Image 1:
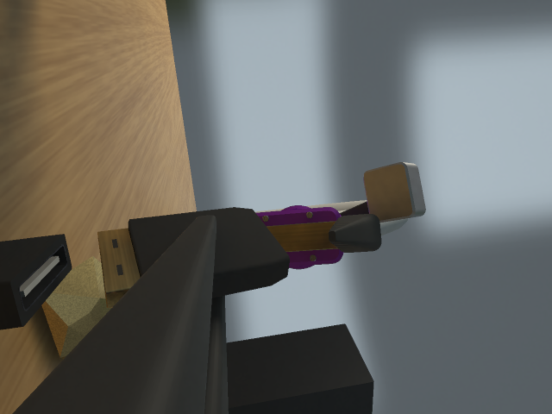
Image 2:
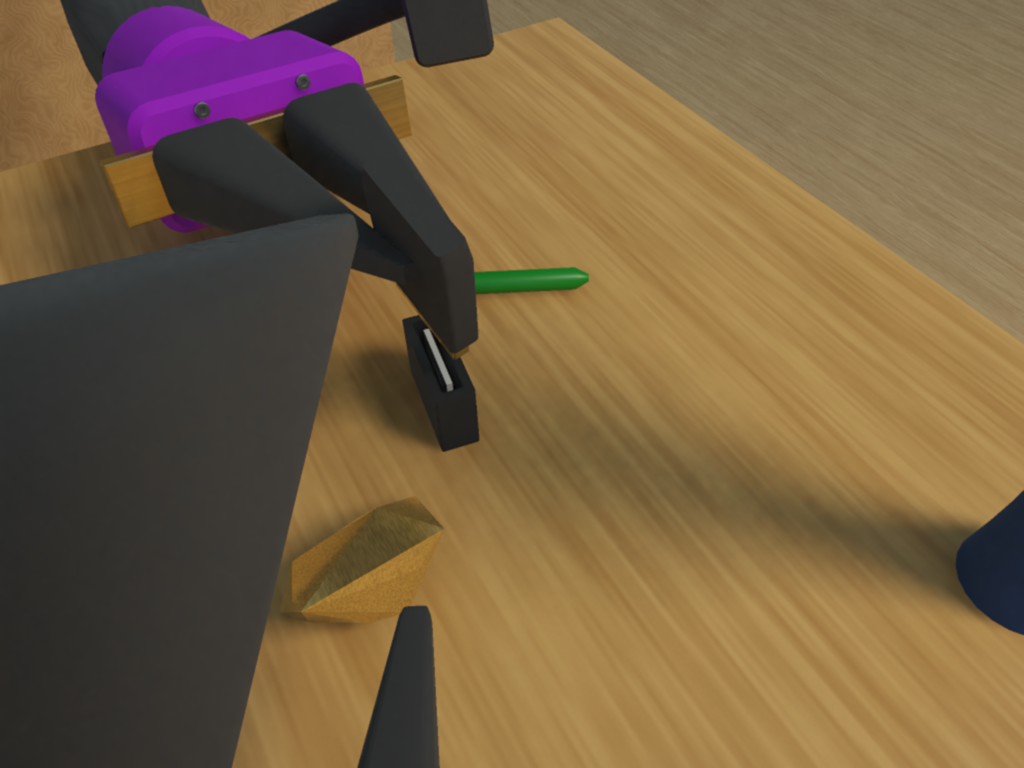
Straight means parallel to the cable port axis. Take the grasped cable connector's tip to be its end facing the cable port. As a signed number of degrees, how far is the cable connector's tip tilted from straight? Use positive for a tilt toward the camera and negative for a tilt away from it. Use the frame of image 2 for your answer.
-16°
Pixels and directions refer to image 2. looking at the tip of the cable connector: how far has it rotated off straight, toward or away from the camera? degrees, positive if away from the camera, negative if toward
+16°
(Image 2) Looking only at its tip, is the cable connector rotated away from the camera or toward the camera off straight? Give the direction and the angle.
Away from the camera, 16°
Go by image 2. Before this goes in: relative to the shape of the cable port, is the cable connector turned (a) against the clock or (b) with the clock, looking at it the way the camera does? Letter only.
a
